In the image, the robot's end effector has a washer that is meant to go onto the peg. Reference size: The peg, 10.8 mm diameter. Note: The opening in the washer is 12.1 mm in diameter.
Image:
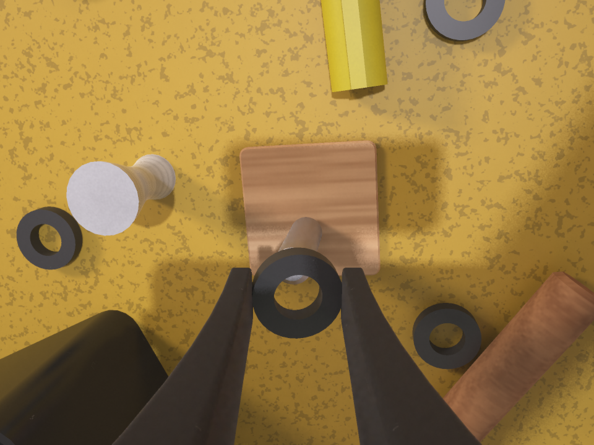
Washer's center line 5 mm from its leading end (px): (298, 296)
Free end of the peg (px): (291, 268)
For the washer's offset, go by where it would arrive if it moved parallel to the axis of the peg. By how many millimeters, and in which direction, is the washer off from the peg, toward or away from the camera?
1.2 mm away from the camera
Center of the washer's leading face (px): (295, 288)
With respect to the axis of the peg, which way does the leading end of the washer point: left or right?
Left
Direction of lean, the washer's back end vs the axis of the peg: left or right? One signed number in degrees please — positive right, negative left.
14
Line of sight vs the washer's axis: 25 degrees
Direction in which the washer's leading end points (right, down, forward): [-0.11, -0.29, 0.95]
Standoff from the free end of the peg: 9.6 mm
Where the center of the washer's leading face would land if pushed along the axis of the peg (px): (300, 275)
